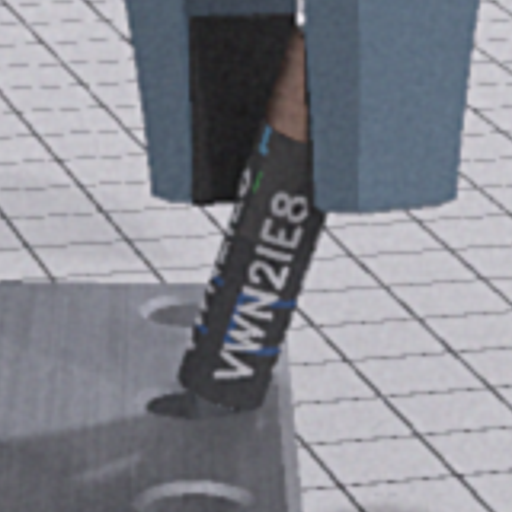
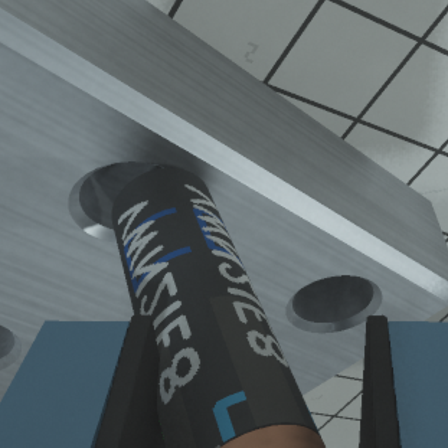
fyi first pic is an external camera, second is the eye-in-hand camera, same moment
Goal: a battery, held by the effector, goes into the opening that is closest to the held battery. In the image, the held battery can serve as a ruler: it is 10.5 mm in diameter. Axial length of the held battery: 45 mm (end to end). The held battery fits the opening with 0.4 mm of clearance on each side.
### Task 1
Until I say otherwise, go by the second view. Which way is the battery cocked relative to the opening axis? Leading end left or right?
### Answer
Left
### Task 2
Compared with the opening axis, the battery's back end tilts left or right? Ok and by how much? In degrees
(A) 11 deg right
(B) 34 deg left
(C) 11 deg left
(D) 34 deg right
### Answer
A
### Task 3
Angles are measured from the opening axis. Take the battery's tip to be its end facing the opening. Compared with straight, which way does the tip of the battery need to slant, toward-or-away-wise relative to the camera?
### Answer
Toward the camera
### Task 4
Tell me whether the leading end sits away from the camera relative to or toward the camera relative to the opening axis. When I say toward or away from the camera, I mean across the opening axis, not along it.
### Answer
Toward
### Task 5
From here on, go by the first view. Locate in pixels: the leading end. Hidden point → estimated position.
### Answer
[219, 392]
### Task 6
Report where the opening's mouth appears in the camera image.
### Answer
[193, 399]
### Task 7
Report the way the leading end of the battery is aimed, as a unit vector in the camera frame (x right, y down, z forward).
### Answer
[-0.32, 0.87, 0.37]
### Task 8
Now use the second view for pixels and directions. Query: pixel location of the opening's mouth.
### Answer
[132, 205]
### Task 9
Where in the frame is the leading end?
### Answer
[161, 207]
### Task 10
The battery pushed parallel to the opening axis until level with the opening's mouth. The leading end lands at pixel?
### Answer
[161, 196]
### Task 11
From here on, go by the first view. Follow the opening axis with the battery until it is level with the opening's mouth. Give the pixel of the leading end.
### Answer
[219, 404]
